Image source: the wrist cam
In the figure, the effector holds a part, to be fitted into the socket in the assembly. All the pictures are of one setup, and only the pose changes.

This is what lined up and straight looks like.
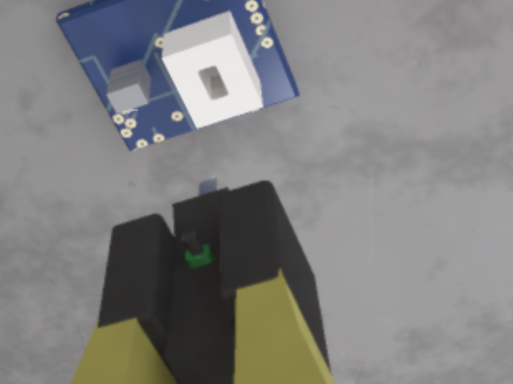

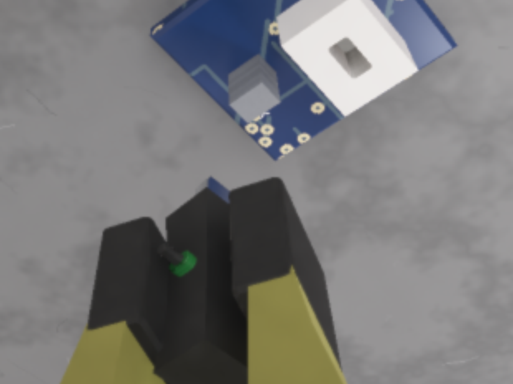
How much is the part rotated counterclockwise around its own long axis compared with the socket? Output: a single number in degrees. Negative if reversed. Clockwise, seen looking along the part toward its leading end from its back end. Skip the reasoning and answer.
5

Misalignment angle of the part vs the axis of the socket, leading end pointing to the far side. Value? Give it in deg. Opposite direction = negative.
0

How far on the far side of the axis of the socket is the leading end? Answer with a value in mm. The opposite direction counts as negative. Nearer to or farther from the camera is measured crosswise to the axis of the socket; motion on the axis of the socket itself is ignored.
11

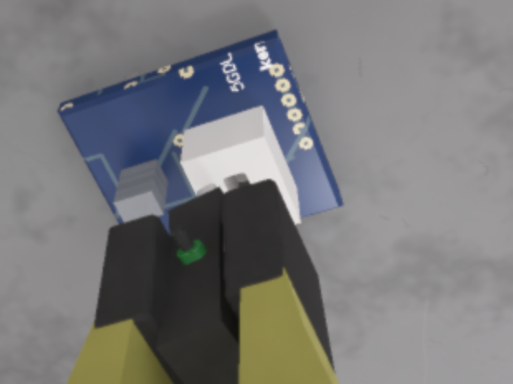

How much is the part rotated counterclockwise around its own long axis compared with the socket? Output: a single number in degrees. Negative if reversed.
8

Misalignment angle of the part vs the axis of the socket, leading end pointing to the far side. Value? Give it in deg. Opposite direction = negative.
1

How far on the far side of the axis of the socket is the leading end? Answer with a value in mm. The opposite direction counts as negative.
-1

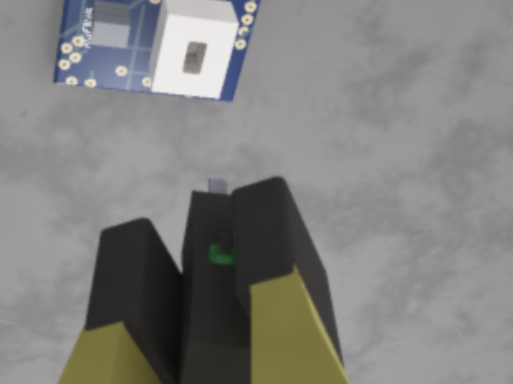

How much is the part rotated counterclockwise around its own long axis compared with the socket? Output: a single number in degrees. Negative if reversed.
4

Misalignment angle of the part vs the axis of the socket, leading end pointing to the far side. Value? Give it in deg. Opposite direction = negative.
2

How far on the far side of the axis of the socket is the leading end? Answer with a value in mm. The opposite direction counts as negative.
2

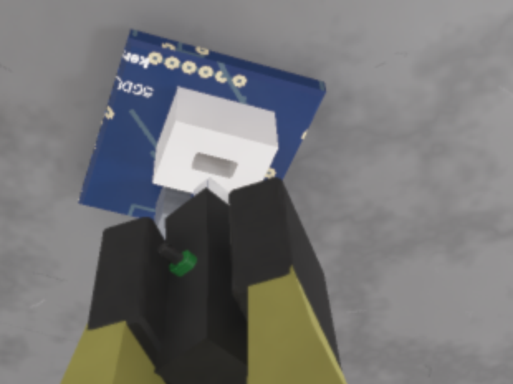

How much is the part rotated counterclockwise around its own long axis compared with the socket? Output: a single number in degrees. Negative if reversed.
-28

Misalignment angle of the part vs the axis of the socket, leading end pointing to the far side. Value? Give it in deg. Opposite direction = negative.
2

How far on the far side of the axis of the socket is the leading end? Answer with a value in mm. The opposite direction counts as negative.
-2

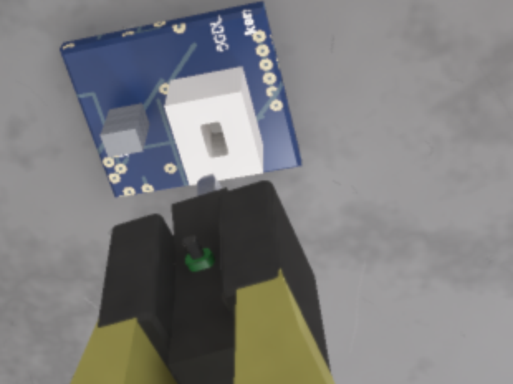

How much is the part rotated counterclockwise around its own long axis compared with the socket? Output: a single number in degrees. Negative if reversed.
7

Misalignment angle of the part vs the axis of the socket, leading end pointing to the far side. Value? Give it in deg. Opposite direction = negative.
-6

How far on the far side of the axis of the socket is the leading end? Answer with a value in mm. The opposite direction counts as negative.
-3

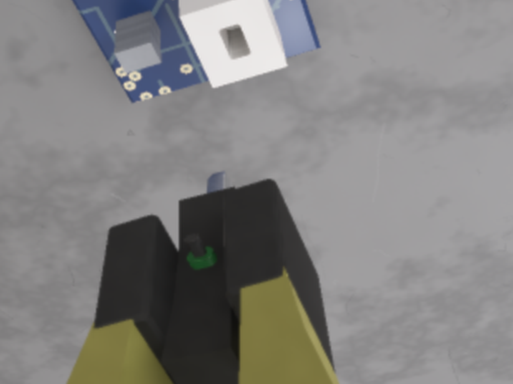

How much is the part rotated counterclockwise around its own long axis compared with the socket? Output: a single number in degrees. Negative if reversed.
2

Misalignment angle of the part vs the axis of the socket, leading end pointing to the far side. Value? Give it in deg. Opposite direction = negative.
7

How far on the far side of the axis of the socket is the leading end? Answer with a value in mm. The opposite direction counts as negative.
7

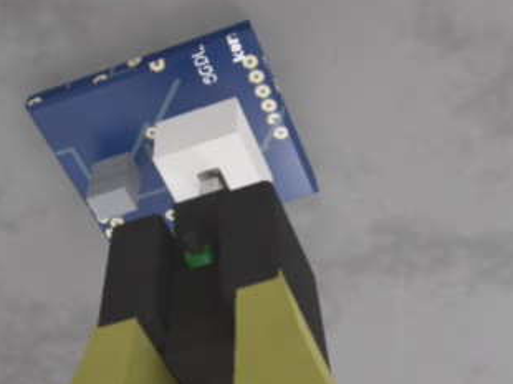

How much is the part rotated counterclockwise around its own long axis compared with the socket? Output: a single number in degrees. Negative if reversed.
0

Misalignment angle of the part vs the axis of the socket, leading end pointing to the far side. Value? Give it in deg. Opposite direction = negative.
0

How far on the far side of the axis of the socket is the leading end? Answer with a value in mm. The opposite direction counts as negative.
0
